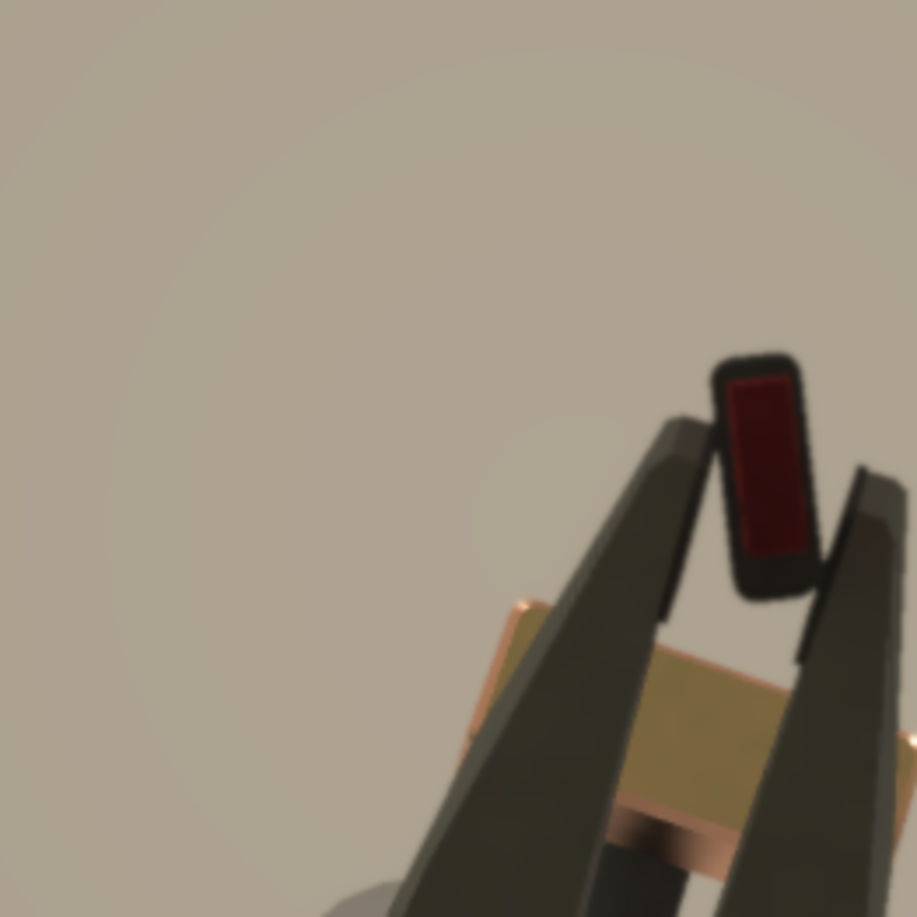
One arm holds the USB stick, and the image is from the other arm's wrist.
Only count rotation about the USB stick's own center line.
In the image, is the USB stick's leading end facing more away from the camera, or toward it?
Toward
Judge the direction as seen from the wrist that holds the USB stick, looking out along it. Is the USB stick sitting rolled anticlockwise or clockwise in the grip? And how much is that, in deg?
23° clockwise
